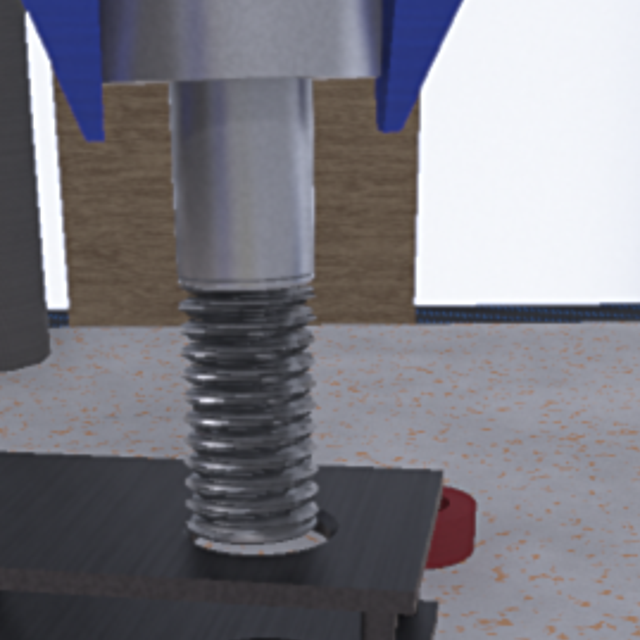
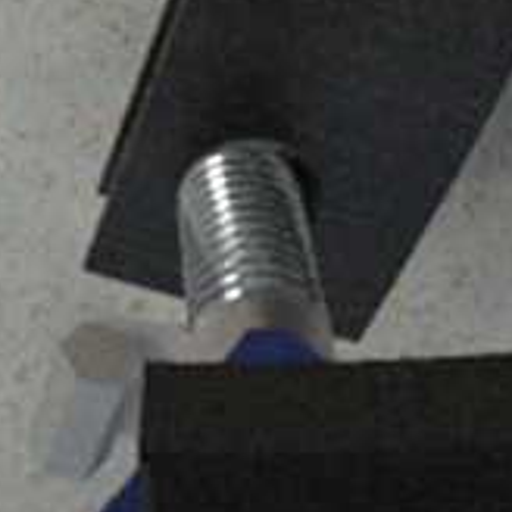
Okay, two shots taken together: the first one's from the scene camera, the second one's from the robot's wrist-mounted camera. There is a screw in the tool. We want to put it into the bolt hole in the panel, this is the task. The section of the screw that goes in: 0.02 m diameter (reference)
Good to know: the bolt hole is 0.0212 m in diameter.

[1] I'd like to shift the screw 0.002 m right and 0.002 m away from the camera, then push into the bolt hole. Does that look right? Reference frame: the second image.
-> Not yet. Tilt the screw's back end 4 degrees left, pivoting on its tip. Then make that move, and slide it straight in.
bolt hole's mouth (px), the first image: [260, 526]
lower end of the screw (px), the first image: [252, 527]
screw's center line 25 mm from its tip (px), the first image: [248, 360]
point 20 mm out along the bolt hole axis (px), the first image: [258, 397]
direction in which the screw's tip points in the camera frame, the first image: [0.02, 0.93, 0.36]
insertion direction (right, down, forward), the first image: [0.02, 0.91, 0.42]
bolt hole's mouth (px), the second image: [251, 198]
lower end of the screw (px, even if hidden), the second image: [237, 193]
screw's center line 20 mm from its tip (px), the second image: [249, 269]
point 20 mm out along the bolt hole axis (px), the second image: [255, 273]
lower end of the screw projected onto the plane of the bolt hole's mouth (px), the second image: [237, 190]
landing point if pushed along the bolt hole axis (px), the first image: [253, 531]
